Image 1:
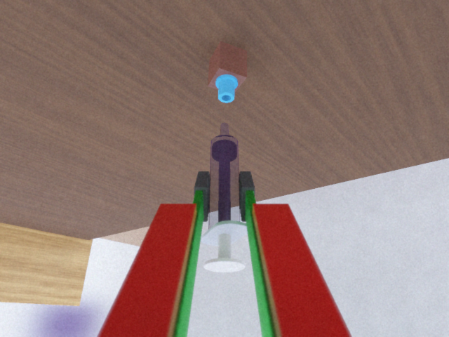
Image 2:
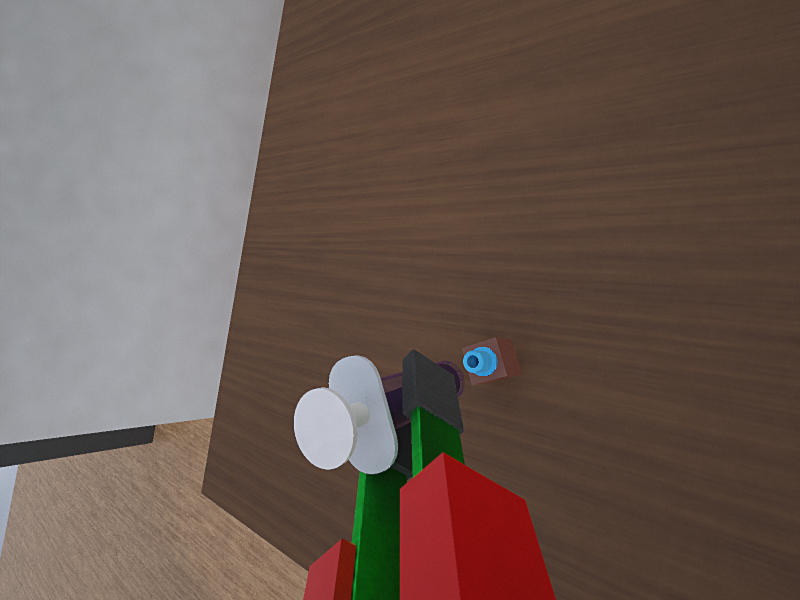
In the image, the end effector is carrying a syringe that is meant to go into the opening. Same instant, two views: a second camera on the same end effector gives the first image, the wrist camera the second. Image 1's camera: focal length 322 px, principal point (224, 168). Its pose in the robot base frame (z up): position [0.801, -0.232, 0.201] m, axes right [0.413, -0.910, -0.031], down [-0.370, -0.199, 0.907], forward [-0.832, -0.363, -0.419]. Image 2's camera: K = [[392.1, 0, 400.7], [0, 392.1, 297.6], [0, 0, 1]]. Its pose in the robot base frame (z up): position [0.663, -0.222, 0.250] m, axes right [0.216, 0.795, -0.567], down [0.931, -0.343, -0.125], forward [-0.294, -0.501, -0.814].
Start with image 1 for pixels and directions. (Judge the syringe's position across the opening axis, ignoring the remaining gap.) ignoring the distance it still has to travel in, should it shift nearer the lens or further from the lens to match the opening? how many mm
further from the lens, 7.7 mm
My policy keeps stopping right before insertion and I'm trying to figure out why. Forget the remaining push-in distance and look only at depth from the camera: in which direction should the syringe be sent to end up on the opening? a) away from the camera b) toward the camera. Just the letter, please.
a
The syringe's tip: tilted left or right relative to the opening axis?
left
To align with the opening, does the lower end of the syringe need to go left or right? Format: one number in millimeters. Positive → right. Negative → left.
0.5
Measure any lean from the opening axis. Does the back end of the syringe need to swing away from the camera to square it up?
Yes
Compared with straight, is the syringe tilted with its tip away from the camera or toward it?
It's tilted with its tip away from the camera.
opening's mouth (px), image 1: (226, 98)
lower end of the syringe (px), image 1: (224, 125)
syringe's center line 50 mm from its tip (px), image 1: (224, 200)
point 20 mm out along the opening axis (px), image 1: (225, 124)
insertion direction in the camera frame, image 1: [0.03, -0.91, 0.42]
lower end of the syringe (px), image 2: (459, 375)
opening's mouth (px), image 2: (472, 361)
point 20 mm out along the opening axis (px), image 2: (453, 361)
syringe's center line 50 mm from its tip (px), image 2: (396, 399)
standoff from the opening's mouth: 25.5 mm
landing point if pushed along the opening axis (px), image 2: (483, 373)
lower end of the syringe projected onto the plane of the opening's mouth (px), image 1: (225, 90)
